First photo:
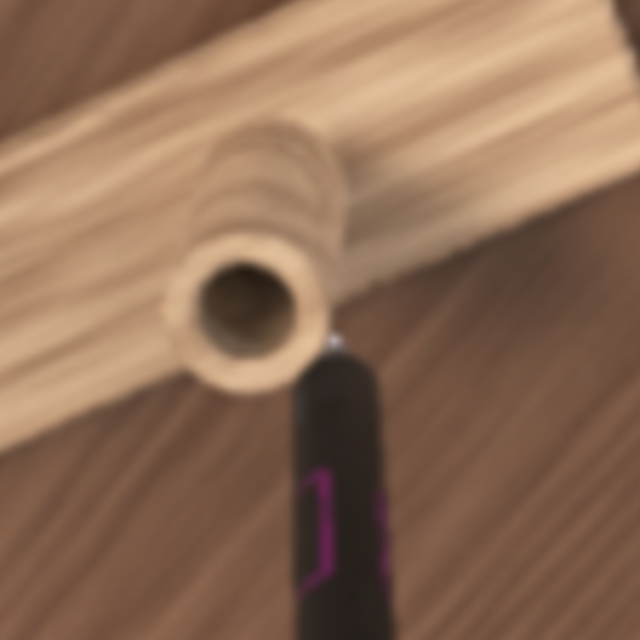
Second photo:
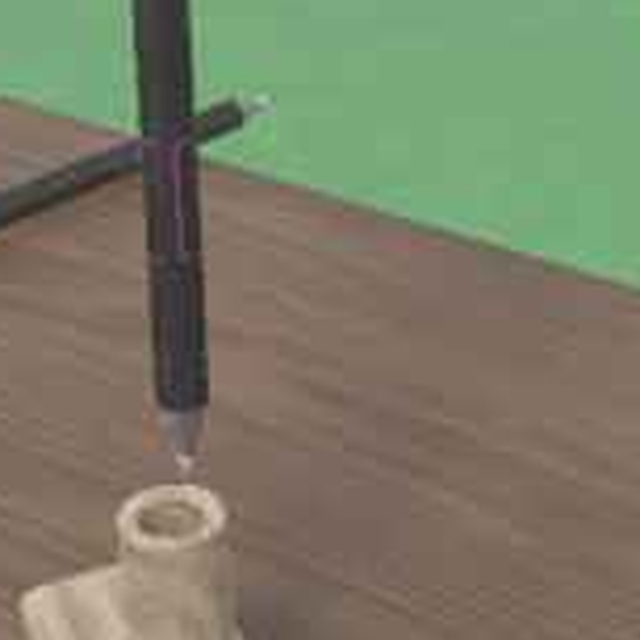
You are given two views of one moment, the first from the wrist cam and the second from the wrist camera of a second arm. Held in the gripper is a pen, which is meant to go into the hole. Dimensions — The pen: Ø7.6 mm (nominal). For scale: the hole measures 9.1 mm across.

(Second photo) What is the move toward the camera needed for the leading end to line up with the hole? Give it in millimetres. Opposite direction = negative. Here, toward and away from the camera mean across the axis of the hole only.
7.6
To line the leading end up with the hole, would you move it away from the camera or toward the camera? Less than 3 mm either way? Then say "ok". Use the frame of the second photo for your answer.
Toward
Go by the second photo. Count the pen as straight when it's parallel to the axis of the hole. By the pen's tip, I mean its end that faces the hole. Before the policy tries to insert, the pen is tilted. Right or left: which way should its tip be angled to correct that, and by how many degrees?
Right, 2 degrees
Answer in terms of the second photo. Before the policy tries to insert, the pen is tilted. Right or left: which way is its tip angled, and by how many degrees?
Left, 2 degrees
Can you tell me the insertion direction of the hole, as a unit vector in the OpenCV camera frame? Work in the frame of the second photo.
[0.08, 0.95, 0.30]
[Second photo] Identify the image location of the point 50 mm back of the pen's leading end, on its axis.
[167, 128]
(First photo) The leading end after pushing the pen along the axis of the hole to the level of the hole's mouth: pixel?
[335, 335]
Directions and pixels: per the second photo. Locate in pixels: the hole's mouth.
[171, 514]
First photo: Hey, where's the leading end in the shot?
[334, 341]
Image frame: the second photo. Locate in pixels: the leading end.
[186, 472]
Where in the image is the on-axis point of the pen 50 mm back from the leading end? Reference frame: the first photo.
[344, 621]
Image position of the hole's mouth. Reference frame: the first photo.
[246, 315]
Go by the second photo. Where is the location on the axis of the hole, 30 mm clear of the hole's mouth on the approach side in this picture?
[153, 315]
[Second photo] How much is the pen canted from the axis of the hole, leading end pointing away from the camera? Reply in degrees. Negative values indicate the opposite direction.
-4
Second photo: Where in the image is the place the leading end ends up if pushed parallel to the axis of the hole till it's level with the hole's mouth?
[187, 480]
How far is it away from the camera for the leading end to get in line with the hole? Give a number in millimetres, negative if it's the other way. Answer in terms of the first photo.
-0.2
